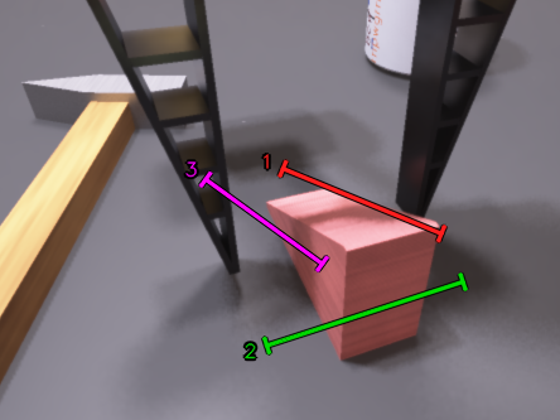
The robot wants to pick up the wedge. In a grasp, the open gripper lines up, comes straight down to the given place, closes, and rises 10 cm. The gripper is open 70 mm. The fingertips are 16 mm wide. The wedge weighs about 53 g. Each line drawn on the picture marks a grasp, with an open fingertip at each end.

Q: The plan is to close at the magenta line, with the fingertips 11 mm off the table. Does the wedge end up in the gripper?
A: No.
